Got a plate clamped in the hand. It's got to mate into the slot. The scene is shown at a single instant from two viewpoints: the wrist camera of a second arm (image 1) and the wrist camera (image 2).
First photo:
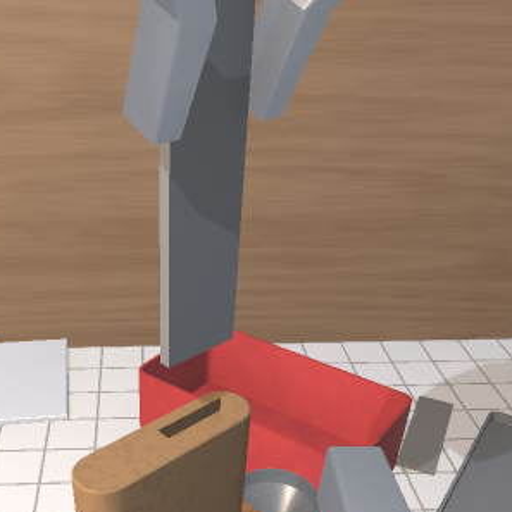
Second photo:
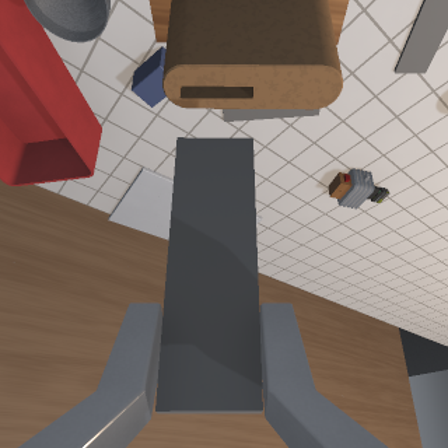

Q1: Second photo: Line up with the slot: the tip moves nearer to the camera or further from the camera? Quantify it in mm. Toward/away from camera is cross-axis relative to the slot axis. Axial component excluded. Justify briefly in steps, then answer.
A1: The second photo: tip at [215, 141], slot at [216, 92]
The first photo: tip at [197, 350], slot at [195, 416]
Let g be the gap along the axis, d the offset away from the second photo's camera, and s the offset to the right in the second photo
s ≈ 0.0 mm
In the second photo it looks 16.2 mm out along the axis: 0.62 g + 0.79 d = 16.2
In the first photo it looks 0.0 mm across the axis (right is positive): -0.66 d - 0.75 s = 0.0
Solving: g = 26.1 mm, d = 0.0 mm
Answer: 0.0 mm
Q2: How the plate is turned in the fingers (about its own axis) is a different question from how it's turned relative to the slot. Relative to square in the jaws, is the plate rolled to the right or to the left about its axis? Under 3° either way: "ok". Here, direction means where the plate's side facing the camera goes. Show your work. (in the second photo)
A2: Across its tip, its midline runs from [177, 141] to [253, 141]
Square in the fingers, that would run from [177, 141] to [253, 141]
So it's rolled about 0°
Answer: ok
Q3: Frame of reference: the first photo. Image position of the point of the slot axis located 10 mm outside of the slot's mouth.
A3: [196, 392]
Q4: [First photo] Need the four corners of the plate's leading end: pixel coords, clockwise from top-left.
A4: [160, 363], [224, 334], [233, 338], [168, 368]
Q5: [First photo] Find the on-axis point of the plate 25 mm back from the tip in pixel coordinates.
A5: [200, 277]
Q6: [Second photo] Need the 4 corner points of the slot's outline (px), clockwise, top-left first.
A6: [178, 86], [253, 86], [252, 98], [180, 98]
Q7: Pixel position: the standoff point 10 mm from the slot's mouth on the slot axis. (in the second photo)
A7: [216, 110]
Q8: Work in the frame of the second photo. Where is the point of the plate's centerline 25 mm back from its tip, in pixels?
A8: [214, 195]
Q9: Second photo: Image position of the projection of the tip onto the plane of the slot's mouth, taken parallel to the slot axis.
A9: [216, 92]
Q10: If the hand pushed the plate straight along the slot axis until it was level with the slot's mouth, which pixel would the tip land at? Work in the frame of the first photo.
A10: [195, 416]
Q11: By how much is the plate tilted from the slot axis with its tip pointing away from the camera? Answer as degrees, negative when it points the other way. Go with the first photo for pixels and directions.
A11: 0
